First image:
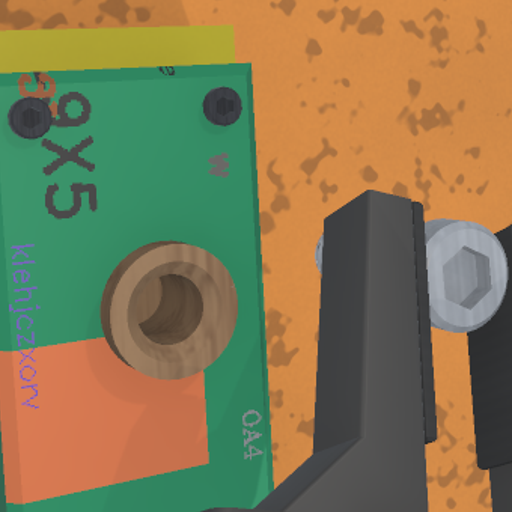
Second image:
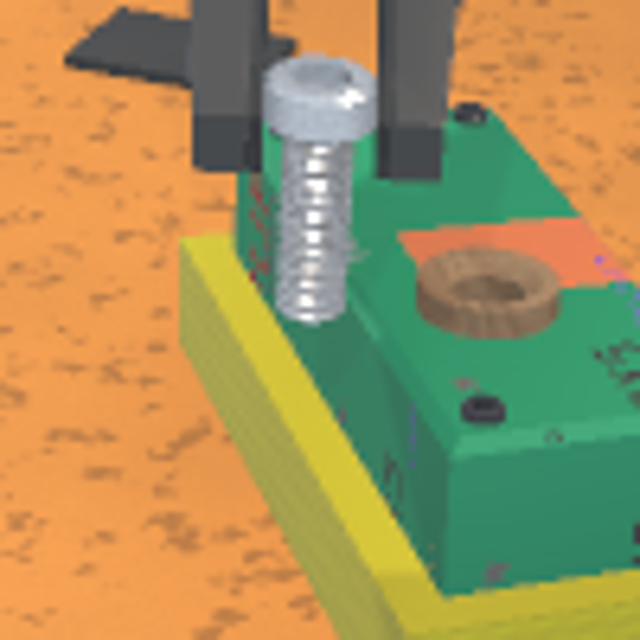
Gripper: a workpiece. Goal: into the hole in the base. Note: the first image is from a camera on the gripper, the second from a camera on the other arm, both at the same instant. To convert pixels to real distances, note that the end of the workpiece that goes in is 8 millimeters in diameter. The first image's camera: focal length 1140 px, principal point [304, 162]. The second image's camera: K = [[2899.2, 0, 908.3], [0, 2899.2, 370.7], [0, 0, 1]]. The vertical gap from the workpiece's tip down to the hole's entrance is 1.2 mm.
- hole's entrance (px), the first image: [175, 311]
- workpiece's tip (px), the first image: [339, 253]
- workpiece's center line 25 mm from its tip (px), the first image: [447, 274]
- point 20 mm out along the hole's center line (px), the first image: [243, 340]
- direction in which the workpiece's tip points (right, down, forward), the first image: [-0.46, -0.02, 0.89]
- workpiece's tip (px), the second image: [310, 307]
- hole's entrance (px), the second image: [489, 278]
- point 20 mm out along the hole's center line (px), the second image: [498, 124]
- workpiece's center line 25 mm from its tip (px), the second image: [320, 107]
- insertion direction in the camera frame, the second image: [-0.12, 0.88, 0.46]
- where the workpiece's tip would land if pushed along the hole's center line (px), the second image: [310, 316]
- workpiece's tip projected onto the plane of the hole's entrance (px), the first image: [335, 252]
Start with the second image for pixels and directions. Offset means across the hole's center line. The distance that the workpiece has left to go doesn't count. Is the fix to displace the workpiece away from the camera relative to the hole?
Yes
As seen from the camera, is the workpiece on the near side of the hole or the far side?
near
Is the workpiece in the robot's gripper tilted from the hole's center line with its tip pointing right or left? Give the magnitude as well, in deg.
left, 1°
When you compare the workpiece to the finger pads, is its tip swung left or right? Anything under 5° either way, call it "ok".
ok
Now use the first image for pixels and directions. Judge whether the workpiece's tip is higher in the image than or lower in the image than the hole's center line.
higher
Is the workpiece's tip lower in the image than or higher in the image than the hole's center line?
higher
